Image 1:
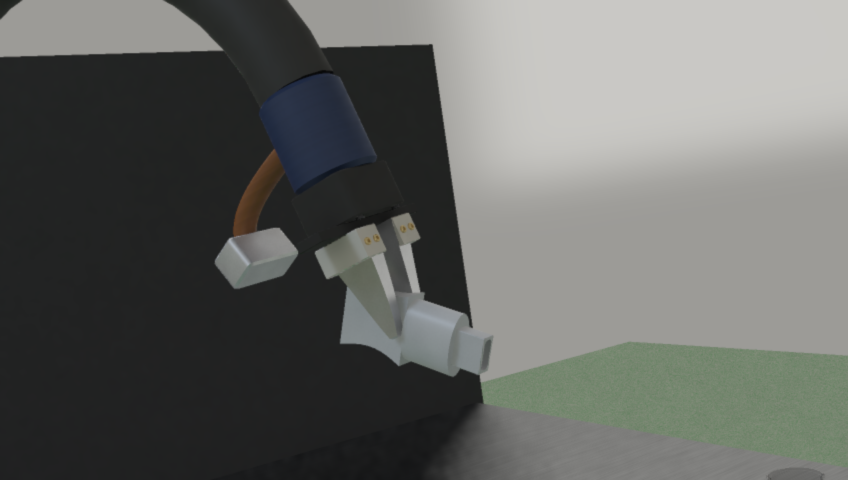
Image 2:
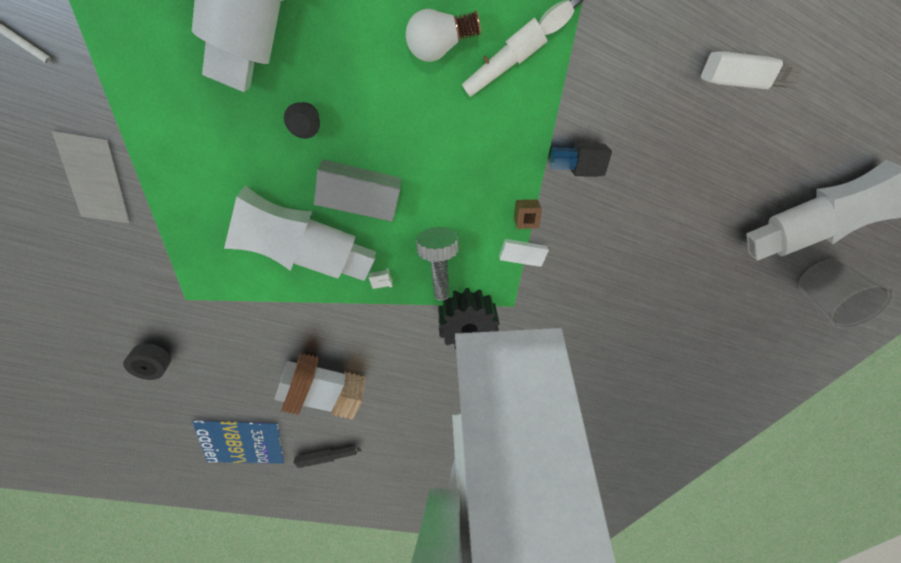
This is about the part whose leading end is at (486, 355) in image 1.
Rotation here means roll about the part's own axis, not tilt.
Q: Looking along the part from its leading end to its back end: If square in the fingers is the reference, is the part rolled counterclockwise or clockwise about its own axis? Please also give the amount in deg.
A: 5° clockwise

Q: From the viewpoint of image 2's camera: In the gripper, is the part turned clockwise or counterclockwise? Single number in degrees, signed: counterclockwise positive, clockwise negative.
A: 5
